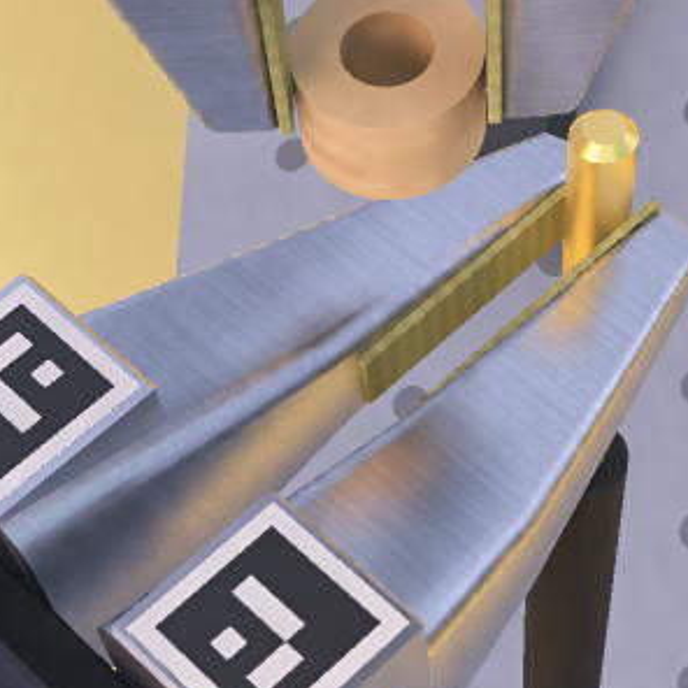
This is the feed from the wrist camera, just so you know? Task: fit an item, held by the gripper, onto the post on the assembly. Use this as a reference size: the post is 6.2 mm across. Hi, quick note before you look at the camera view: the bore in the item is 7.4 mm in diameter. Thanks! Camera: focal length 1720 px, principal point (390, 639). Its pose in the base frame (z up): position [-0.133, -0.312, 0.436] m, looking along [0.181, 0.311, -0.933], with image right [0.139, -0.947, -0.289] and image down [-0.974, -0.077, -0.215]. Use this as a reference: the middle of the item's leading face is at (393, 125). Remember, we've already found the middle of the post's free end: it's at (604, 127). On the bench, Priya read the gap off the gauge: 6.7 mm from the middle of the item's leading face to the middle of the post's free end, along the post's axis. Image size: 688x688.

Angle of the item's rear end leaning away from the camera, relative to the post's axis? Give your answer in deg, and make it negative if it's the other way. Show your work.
If it were straight, the item would be seen about 43° from end-on
It's seen about 39° from end-on
Its rear end leans 43 - 39 = 4° toward the camera, so its leading end points away from the camera
So: -4
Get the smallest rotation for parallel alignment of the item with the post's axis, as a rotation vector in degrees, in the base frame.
[-1, 4, 1]
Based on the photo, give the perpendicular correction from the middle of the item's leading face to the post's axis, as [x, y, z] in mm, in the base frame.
[7.6, -16.3, -5.4]
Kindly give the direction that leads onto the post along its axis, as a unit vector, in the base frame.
[-0.26, 0.19, -0.95]
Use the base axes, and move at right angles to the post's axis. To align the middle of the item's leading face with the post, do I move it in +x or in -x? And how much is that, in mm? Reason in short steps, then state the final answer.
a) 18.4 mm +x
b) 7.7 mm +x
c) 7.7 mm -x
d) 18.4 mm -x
Move right ≈ 17.9 mm, along [0.13, -0.97, -0.23]
Move away from the camera ≈ 5.6 mm, along [0.96, 0.18, -0.23]
x: 17.9 × 0.13 + 5.6 × 0.96 = 7.7 mm
So: b
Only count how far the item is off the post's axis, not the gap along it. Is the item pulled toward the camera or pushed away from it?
pulled
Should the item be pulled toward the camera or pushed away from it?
pushed
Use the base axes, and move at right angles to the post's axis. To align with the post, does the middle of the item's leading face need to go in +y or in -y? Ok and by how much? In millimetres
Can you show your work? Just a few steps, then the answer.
Move right ≈ 17.9 mm, along [0.13, -0.97, -0.23]
Move away from the camera ≈ 5.6 mm, along [0.96, 0.18, -0.23]
y: 17.9 × -0.97 + 5.6 × 0.18 = -16.4 mm
So: 16.4 mm -y
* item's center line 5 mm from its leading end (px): (389, 84)
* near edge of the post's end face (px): (604, 145)
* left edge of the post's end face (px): (581, 127)
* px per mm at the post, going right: 11.6
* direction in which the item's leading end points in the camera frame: [0.06, 0.38, 0.92]
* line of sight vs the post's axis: 43°
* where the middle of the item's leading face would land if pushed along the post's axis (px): (397, 180)
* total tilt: 4°
